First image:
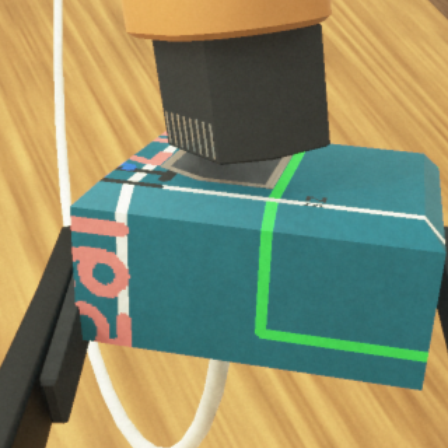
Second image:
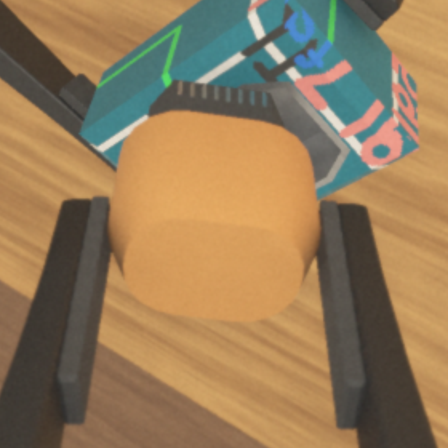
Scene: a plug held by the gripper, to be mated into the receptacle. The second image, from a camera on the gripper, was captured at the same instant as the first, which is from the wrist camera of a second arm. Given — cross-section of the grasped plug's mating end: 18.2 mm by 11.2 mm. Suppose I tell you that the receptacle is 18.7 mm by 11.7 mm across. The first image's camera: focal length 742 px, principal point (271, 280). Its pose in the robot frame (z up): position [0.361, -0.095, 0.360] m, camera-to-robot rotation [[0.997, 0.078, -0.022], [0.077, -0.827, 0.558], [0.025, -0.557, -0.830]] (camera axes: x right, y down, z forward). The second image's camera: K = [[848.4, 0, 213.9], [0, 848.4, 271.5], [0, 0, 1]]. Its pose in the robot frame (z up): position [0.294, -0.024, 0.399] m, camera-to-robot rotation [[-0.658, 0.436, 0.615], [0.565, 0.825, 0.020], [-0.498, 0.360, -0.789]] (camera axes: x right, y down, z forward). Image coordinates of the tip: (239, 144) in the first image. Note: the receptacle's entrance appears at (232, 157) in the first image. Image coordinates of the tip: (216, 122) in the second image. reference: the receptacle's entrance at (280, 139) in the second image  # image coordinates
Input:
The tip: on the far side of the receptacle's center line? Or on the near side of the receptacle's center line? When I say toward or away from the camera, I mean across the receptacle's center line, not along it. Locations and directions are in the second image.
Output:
near side
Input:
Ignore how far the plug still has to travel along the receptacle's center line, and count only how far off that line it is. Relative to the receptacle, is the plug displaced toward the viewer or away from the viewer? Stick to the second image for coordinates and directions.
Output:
Toward the viewer
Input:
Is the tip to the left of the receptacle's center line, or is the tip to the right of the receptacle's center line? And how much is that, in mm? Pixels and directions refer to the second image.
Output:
9.2 mm left
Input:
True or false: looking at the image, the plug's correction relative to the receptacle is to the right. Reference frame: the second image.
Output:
True
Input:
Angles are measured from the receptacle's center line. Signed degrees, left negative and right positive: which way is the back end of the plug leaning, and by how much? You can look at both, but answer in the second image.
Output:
+6°
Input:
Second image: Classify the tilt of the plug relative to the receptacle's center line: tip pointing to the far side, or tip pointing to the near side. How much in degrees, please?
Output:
7 degrees to the far side
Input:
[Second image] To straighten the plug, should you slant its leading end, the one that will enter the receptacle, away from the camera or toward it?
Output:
toward
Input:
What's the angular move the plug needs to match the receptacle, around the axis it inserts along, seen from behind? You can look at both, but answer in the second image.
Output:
41 degrees clockwise
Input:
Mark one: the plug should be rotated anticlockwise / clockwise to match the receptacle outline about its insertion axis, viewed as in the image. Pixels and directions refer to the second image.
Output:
clockwise
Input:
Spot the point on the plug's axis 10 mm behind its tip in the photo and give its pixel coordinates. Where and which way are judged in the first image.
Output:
(228, 48)
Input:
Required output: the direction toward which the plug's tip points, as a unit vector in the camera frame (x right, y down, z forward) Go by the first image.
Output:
[0.10, 0.91, 0.40]
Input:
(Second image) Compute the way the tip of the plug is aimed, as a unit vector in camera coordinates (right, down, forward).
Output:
[0.01, -0.66, 0.75]
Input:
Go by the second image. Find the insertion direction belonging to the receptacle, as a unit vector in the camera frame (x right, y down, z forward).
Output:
[0.14, -0.73, 0.67]
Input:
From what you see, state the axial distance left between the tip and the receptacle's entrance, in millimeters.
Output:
4.4
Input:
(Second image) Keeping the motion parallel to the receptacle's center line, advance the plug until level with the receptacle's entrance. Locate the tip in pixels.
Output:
(220, 102)
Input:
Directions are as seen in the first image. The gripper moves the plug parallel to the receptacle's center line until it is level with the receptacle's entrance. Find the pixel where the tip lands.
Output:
(238, 183)
